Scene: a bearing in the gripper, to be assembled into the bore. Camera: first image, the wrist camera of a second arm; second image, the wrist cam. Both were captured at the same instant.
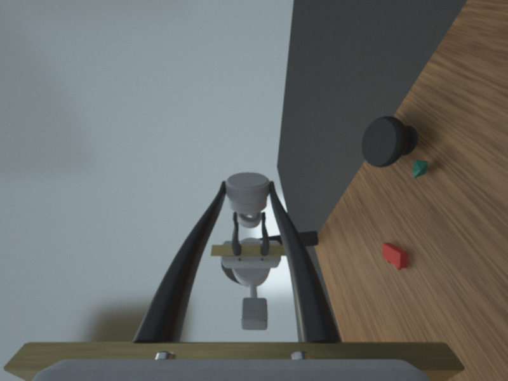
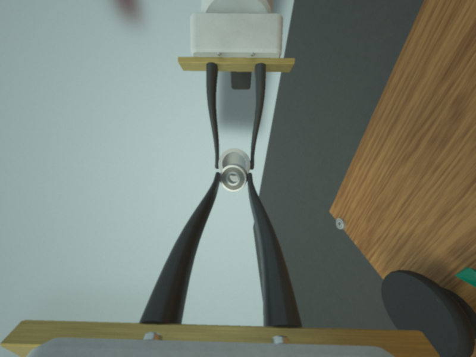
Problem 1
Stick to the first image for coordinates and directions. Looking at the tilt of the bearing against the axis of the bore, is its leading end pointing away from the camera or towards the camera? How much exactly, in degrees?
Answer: 14° towards

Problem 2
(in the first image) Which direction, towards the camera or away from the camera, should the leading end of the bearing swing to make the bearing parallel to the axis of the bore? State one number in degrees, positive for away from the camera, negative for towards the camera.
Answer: +14

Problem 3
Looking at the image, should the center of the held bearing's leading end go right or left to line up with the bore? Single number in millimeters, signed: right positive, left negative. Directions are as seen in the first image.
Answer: -1.8

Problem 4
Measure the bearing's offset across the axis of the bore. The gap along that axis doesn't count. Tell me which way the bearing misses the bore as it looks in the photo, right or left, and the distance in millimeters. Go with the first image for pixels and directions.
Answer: Right, 1.8 millimeters

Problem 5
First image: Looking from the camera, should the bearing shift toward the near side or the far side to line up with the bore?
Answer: Near side

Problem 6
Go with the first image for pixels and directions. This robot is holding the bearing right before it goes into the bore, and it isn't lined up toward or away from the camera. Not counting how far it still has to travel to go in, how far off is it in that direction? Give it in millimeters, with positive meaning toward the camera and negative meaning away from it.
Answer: -13.5 mm

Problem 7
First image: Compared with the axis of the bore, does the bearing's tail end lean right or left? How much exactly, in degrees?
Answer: 10° left

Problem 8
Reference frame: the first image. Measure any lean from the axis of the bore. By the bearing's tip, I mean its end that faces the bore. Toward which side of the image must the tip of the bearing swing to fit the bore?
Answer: Left
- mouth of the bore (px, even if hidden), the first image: (248, 203)
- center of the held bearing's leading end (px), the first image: (250, 213)
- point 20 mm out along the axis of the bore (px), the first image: (248, 222)
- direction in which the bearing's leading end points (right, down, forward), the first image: [0.18, -0.77, -0.61]
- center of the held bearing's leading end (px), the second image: (234, 176)
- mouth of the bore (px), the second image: (234, 163)
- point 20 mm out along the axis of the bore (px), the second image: (233, 162)
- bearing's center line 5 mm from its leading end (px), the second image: (233, 177)
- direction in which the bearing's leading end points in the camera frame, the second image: [0.20, -0.23, 0.95]
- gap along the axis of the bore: 19.1 mm
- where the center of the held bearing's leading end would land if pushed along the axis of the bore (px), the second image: (235, 176)
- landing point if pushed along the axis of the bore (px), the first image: (249, 196)
